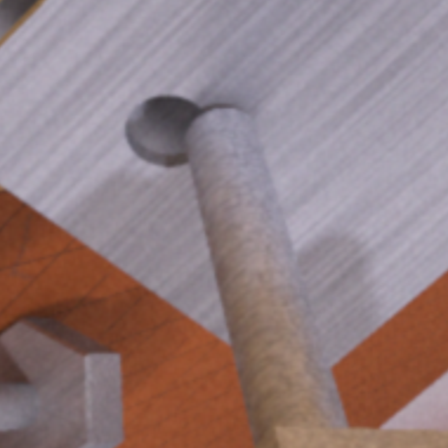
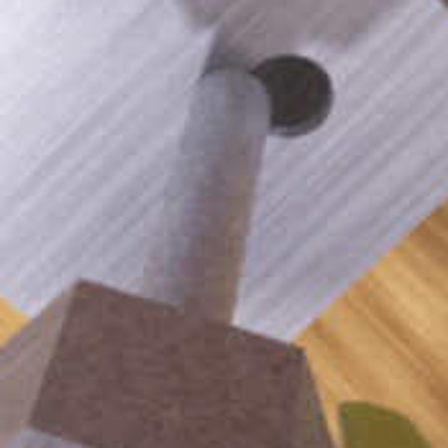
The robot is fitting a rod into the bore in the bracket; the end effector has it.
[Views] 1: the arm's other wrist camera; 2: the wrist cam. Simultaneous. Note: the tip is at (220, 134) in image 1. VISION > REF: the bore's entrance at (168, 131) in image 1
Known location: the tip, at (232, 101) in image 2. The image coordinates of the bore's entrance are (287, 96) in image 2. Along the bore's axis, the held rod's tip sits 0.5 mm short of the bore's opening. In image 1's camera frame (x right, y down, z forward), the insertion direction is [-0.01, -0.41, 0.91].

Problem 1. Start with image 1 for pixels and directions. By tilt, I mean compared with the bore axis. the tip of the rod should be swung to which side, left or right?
right
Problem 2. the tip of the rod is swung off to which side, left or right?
left
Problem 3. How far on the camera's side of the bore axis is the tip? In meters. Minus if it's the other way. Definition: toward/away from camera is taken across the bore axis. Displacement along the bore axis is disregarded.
+0.0004
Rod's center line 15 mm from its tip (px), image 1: (259, 279)
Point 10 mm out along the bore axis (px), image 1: (157, 224)
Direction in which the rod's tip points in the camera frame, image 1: [-0.20, -0.40, 0.89]
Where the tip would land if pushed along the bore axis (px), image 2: (231, 97)
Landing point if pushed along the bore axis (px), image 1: (220, 130)
